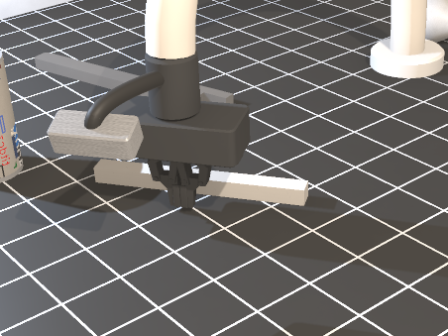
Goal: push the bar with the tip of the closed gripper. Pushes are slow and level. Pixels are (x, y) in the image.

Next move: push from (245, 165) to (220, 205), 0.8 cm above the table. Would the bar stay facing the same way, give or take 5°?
No.
